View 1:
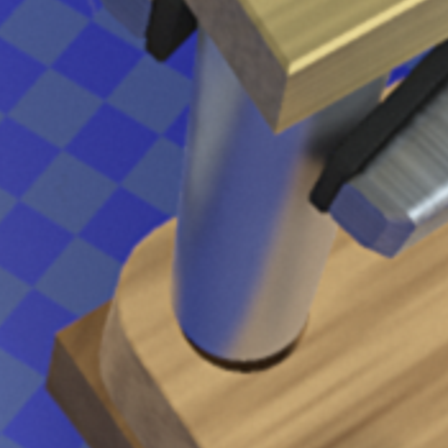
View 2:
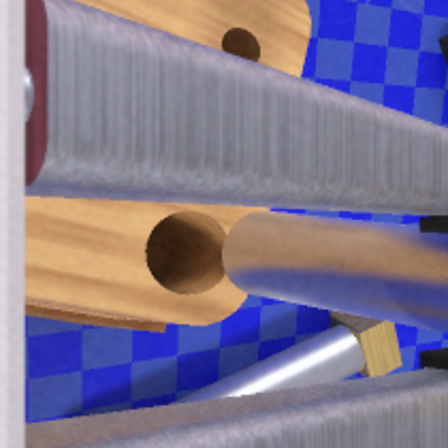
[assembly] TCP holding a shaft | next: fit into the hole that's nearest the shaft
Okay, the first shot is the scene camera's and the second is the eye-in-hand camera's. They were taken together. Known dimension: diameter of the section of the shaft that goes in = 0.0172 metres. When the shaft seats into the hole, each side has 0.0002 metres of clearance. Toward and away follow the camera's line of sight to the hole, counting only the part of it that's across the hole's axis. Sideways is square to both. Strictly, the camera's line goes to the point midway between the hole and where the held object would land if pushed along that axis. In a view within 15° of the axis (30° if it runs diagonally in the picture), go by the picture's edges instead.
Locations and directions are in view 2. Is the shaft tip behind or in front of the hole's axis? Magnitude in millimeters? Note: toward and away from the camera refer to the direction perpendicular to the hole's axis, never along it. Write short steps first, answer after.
View 2: tip at (258, 252), hole at (190, 253)
View 1: tip at (239, 296), hole at (242, 307)
Let g be the gap along the axis, d the offset away from view 2's camera, and s the offset downward in view 2
s ≈ 0.0 mm
In view 2 it looks 12.0 mm out along the axis: 0.46 g + 0.89 d = 12.0
In view 1 it looks 0.9 mm out along the axis: 0.28 g - 0.94 d + 0.22 s = 0.9
Solving: g = 17.7 mm, d = 4.3 mm
Answer: 4.3 mm behind
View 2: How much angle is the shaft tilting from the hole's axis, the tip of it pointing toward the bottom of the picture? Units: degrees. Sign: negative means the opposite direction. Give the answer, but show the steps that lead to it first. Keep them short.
Tip at (258, 252)
50 mm back along its center line: (427, 277)
If it were straight, that would be at (428, 251)
The difference has a component of 25.4 px toward the bottom of the picture
At about 5.86 px/mm, that's 25.4 / 5.86 = 4.3 mm
Its back end leans asin(4.3 / 50) = 5° that way, so its tip points toward the top of the picture
Answer: -5
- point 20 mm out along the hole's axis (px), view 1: (265, 267)
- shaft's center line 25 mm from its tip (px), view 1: (255, 227)
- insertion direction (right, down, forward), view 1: [-0.22, 0.12, 0.97]
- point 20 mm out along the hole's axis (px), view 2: (244, 252)
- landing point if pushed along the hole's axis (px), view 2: (210, 252)
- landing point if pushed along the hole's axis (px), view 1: (221, 330)
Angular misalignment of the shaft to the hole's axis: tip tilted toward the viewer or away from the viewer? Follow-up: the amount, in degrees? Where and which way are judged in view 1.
1 degree toward
